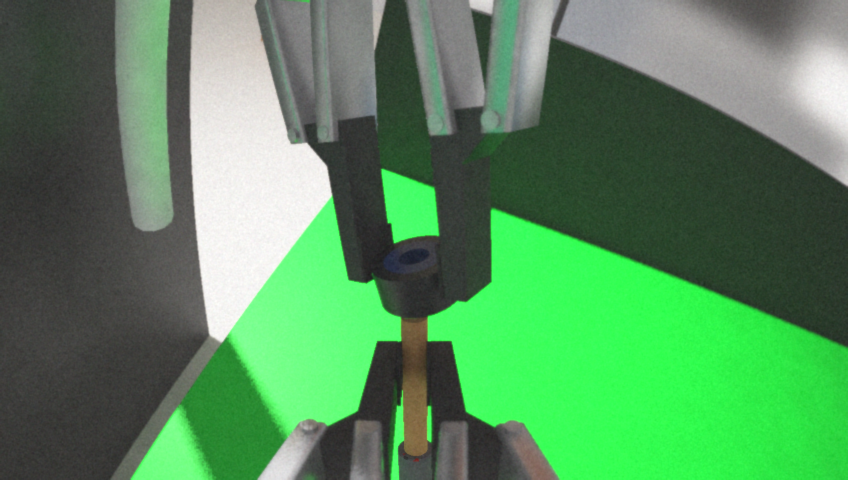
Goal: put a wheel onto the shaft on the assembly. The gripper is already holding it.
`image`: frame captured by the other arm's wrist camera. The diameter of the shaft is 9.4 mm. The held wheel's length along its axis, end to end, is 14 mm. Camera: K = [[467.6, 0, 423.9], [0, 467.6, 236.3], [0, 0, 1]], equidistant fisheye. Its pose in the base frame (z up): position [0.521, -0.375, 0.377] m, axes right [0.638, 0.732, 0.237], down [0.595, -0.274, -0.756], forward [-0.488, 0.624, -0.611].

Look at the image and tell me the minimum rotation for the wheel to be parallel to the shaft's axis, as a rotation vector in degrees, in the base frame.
[-13, 2, -6]

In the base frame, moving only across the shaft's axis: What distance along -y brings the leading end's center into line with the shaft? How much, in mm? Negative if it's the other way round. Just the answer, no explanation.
1

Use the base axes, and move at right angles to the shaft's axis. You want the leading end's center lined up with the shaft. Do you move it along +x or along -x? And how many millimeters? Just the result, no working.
3 mm -x

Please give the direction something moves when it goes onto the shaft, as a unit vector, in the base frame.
[0.42, -0.07, -0.90]

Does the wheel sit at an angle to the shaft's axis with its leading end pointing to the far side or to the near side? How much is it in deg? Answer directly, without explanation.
8° to the far side

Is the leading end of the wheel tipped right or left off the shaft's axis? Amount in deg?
12° right

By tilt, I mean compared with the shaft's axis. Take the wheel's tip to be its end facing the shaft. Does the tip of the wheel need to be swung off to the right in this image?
No.

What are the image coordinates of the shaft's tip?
[414, 316]

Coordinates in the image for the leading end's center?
[423, 293]

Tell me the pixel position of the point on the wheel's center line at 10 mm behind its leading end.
[416, 267]

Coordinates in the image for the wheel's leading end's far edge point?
[421, 272]

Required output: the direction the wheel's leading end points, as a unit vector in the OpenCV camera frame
[0.21, 0.88, 0.43]

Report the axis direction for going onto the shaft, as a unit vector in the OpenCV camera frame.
[0.00, 0.95, 0.30]

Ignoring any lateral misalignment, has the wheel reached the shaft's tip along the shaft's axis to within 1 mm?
No

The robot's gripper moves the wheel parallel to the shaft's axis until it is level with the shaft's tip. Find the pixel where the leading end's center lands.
[423, 319]

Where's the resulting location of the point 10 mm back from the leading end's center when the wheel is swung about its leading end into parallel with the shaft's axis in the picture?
[423, 265]

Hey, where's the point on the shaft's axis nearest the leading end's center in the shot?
[413, 290]

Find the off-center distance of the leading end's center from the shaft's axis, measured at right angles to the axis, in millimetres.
4
